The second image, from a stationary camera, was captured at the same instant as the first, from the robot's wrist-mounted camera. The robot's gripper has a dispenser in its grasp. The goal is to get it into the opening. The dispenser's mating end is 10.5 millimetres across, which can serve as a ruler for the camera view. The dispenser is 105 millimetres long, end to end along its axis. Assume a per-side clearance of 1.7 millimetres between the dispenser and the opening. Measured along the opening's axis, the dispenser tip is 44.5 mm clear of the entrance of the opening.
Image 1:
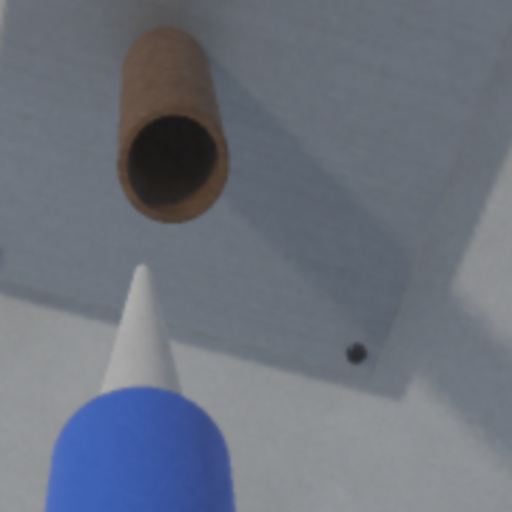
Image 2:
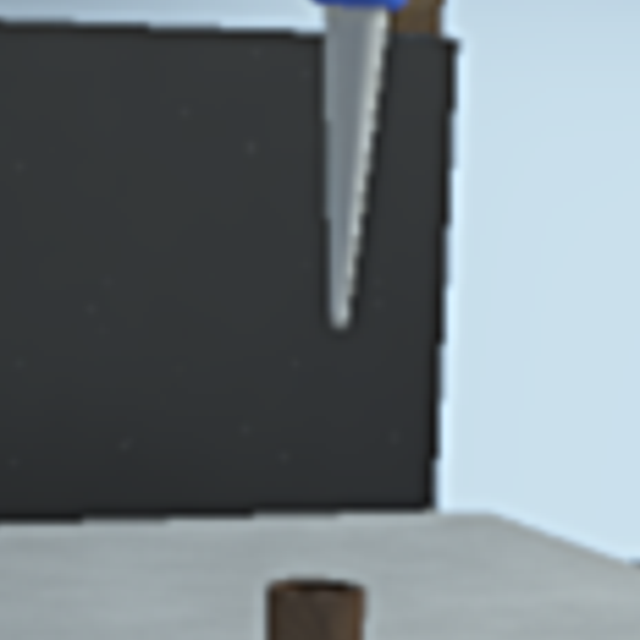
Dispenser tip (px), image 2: [338, 324]

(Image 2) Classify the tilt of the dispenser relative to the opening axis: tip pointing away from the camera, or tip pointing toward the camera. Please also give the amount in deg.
0°
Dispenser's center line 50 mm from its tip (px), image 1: [141, 450]
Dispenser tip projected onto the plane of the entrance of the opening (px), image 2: [327, 581]
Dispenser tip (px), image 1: [143, 273]
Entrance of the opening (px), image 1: [173, 165]

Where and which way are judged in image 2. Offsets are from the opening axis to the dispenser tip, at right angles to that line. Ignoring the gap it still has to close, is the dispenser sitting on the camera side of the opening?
No

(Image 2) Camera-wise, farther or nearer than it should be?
Farther
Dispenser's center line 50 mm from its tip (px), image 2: [354, 27]
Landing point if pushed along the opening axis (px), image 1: [142, 176]
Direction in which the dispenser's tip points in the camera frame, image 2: [-0.07, 0.98, 0.16]
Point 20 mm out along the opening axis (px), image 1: [176, 204]
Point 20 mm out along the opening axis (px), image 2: [321, 470]

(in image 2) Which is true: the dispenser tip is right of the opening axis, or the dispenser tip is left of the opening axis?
Right

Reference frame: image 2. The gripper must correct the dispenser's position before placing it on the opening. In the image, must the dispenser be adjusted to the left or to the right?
To the left
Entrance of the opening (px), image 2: [316, 586]
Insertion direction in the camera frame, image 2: [-0.06, 0.98, 0.17]

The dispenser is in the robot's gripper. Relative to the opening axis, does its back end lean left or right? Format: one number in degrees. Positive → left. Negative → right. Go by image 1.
1
